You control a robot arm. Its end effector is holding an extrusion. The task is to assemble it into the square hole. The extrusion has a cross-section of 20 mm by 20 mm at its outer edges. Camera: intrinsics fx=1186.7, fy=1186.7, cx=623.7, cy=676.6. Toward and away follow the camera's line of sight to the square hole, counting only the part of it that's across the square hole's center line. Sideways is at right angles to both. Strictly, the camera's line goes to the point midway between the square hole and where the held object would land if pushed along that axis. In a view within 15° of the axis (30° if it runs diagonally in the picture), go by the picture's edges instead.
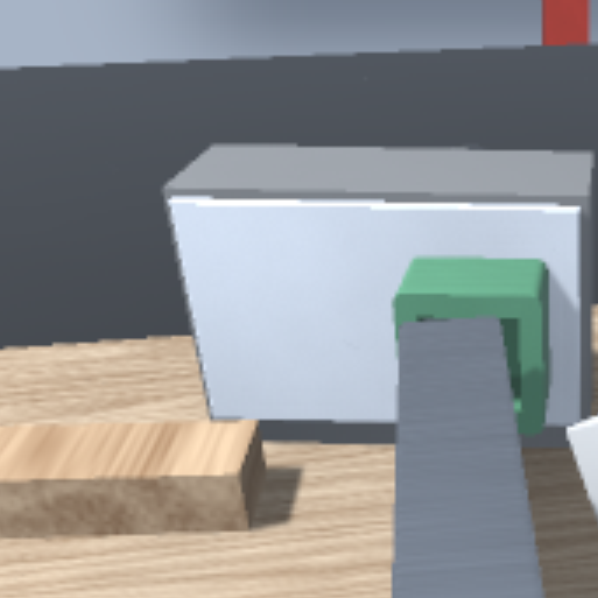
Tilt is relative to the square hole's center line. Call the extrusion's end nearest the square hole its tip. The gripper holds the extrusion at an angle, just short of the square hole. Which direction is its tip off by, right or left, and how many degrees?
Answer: Left, 7.9 degrees

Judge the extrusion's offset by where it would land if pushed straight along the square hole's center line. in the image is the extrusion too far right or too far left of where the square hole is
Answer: too far left

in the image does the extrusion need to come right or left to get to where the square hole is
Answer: right
